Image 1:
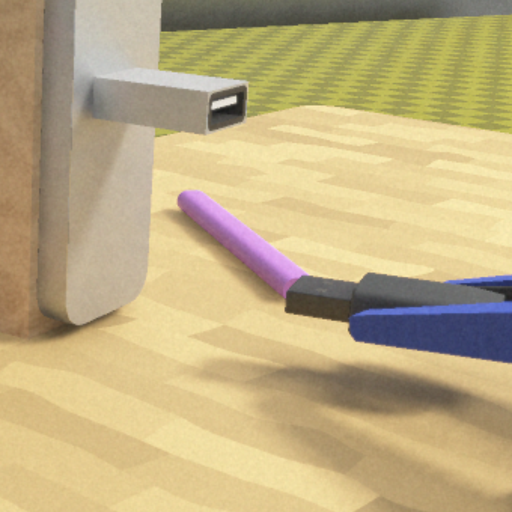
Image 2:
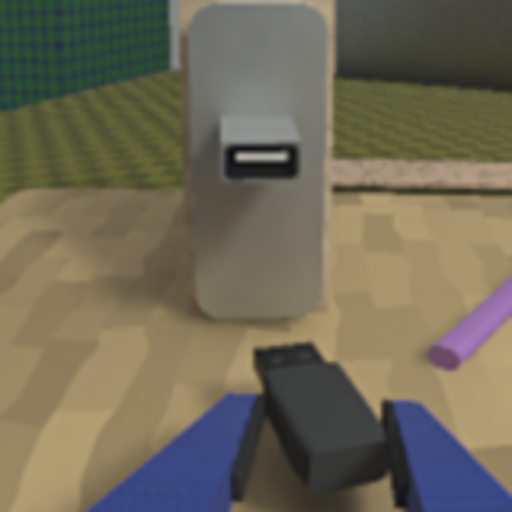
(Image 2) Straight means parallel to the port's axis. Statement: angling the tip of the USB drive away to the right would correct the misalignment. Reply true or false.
true

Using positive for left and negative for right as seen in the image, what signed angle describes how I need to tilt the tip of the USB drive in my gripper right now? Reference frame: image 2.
-12°

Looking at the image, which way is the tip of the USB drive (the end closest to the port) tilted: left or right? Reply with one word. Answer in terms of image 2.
left

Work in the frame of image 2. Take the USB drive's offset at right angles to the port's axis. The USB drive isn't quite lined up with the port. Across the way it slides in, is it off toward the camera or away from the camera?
away
